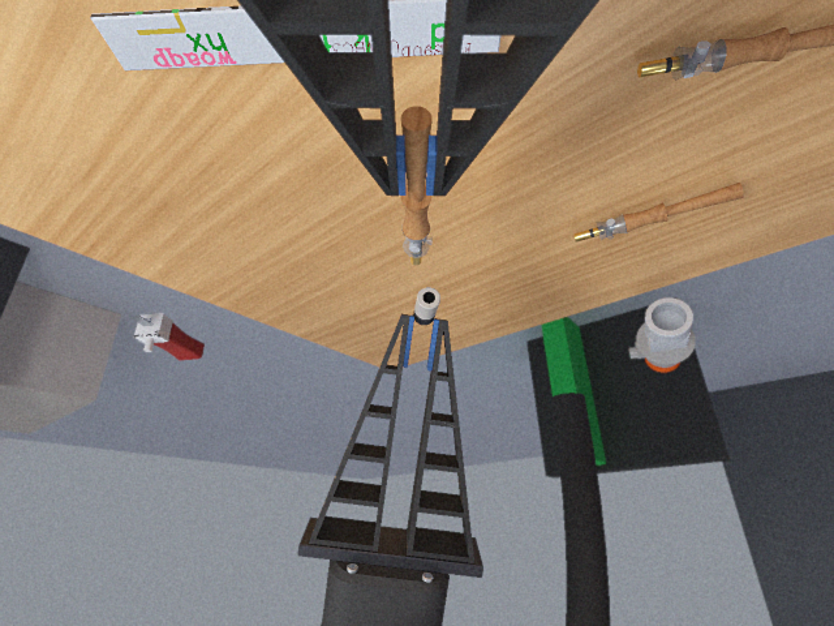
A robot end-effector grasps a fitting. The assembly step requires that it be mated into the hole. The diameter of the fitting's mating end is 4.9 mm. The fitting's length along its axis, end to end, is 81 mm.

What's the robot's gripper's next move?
Swing the fitting's rear end 4° to the right, pivoting on its tip. Shift the fitting 8.8 mm to the right and 15.6 mm toward the viewer. Then guide it straight in.

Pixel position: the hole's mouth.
[428, 297]

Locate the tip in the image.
[416, 260]

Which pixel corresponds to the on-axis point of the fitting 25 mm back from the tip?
[416, 230]

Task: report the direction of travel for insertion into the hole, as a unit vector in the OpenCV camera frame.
[-0.07, 0.32, 0.94]

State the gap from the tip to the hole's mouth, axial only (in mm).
0.3

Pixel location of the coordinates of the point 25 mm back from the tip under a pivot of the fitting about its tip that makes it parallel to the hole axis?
[421, 230]

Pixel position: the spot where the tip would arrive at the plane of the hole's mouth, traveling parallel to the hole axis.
[416, 261]
